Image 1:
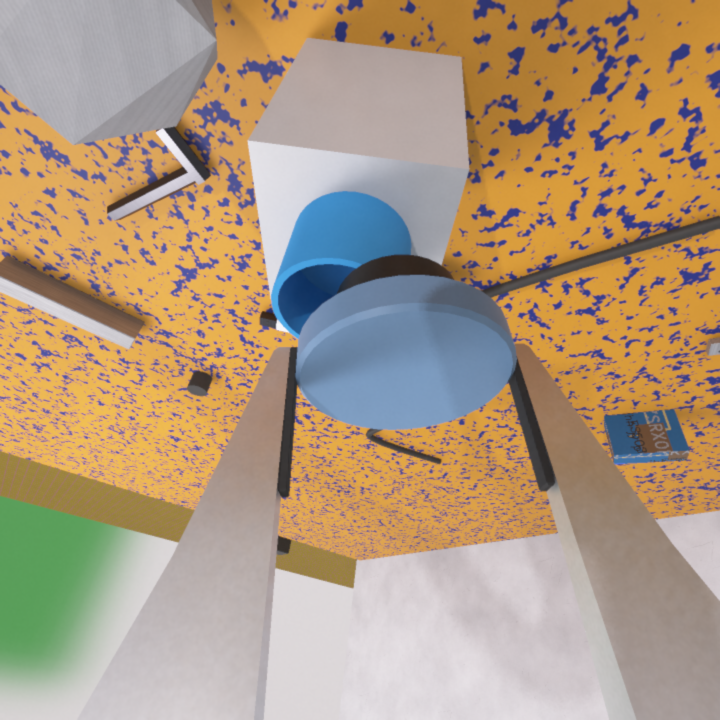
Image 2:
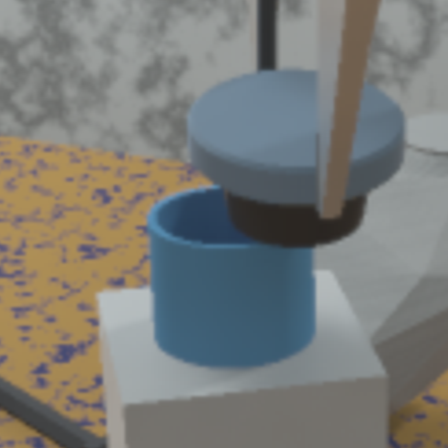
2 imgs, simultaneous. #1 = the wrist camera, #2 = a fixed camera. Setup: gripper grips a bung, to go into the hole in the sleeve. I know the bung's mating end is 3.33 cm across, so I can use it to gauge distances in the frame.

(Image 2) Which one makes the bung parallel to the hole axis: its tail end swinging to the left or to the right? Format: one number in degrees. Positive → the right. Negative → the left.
-1
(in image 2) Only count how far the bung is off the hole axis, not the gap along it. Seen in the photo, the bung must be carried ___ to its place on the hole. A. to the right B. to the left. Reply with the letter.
B
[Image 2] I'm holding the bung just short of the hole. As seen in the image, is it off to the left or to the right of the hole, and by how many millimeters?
To the right, 14.6 mm
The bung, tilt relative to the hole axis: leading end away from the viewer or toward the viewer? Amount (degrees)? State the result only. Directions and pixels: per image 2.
away, 8 degrees
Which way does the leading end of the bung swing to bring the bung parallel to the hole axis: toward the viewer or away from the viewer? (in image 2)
toward
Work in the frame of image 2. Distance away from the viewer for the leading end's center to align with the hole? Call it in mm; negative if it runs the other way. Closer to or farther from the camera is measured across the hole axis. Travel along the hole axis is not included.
12.7
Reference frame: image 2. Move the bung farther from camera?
Yes
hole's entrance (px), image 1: (338, 312)
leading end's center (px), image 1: (396, 302)
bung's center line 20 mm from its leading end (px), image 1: (403, 368)
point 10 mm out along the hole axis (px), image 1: (332, 339)
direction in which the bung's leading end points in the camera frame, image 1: [-0.03, -0.81, 0.59]
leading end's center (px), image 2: (296, 212)
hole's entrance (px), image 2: (230, 214)
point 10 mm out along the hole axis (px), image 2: (229, 173)
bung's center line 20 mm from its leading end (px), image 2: (297, 130)
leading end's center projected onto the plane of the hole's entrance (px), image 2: (296, 235)
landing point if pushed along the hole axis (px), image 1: (397, 287)
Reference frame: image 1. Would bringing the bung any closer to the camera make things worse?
Yes
